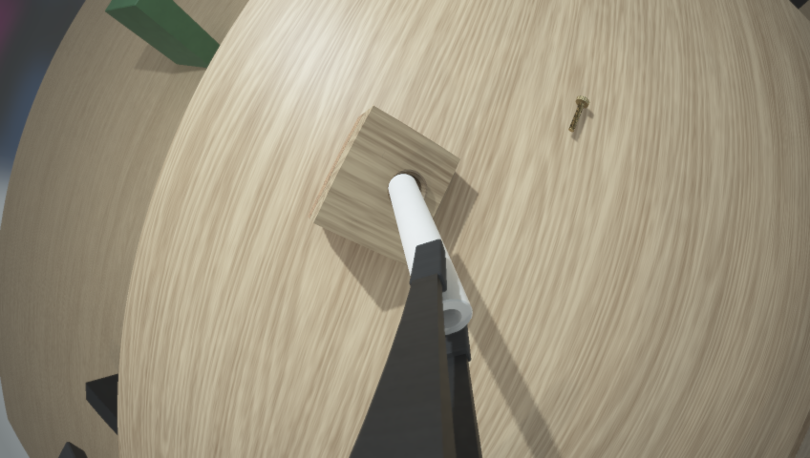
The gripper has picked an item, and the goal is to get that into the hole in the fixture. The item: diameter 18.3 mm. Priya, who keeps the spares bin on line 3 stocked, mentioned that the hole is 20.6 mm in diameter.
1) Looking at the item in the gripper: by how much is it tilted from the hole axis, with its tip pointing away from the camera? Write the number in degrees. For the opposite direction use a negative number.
10.2

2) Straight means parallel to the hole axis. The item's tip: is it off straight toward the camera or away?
Away, by 10.2°.

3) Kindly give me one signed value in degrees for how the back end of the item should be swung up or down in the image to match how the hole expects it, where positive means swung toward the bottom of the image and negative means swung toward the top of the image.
-22.9°

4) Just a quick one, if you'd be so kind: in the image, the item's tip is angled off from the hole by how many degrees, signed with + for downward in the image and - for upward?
-22.9°

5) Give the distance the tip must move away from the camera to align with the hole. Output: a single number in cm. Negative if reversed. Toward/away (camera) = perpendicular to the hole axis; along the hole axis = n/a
0.58

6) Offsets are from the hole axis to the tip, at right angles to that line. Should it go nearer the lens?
No

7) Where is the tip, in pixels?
(402, 187)

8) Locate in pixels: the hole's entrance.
(408, 190)

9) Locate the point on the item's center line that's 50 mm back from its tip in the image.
(416, 226)

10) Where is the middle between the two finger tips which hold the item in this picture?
(442, 282)

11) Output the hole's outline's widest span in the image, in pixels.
31 px

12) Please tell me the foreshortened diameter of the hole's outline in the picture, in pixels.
29 px

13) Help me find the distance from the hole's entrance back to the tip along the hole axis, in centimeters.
0.40 cm

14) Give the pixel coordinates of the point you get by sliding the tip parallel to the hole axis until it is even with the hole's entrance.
(400, 187)

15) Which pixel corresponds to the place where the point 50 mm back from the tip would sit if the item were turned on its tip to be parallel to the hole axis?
(438, 189)
